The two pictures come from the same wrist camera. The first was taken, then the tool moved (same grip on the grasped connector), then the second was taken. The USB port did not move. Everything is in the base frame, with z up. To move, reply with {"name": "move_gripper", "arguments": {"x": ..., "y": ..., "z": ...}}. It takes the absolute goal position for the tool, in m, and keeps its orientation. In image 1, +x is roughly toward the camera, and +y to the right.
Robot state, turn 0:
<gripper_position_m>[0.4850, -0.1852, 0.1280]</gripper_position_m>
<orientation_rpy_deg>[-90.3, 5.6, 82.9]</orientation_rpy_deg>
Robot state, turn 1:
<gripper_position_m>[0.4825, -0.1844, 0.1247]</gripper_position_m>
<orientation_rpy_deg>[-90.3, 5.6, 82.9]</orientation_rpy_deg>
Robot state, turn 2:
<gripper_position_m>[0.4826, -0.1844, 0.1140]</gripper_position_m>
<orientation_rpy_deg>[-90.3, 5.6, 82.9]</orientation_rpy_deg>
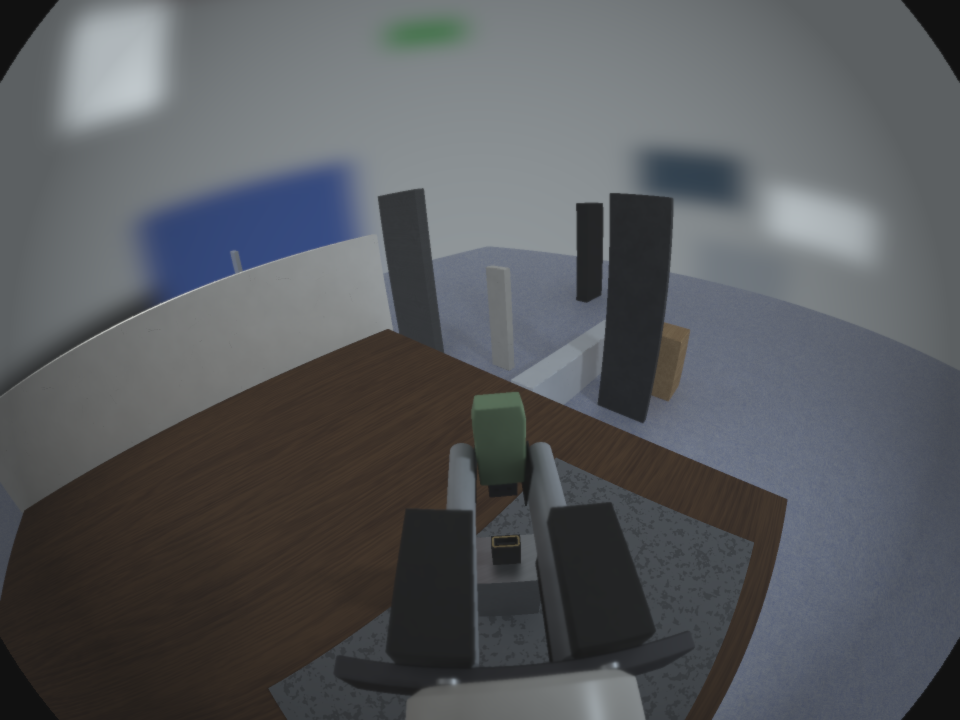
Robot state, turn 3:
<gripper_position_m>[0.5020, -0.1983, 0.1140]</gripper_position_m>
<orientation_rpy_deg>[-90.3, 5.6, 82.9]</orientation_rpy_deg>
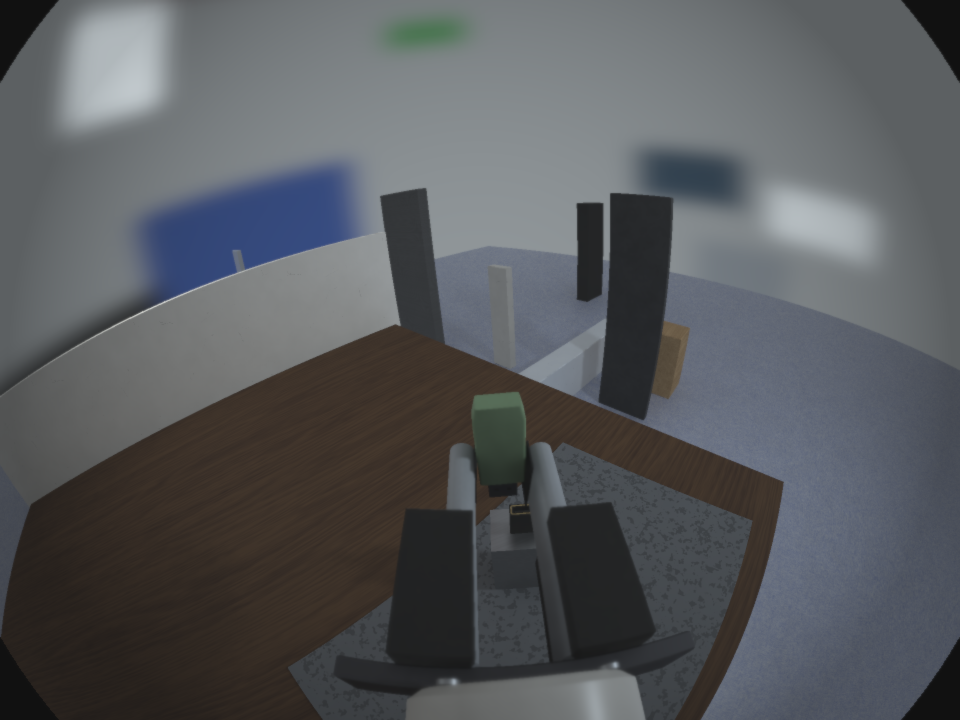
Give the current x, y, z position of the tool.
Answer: [0.5020, -0.1983, 0.1140]
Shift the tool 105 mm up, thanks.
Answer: {"name": "move_gripper", "arguments": {"x": 0.5020, "y": -0.1983, "z": 0.2190}}
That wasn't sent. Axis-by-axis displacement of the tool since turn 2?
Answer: [0.0194, -0.0139, 0.0000]
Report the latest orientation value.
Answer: [-90.3, 5.6, 82.9]
